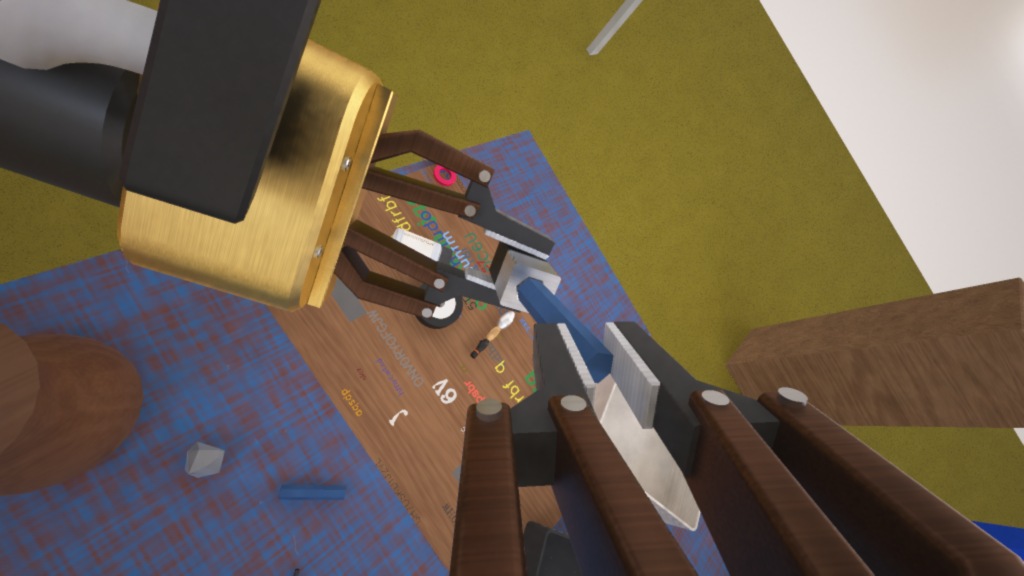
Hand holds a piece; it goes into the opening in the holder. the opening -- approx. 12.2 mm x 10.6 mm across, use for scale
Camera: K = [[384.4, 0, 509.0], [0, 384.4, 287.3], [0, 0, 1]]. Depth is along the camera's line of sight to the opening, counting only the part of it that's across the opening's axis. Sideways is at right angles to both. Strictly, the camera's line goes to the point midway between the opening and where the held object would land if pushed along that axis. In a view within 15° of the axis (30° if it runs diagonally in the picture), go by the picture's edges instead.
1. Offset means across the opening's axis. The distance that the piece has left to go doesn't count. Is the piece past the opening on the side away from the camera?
No
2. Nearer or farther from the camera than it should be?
nearer
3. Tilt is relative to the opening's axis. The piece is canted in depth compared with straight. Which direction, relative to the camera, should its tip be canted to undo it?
Away from the camera
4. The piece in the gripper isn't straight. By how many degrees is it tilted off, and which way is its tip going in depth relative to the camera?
8.9°, tip toward the camera
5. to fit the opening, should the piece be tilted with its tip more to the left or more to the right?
right
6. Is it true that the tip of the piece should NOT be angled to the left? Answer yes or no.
yes
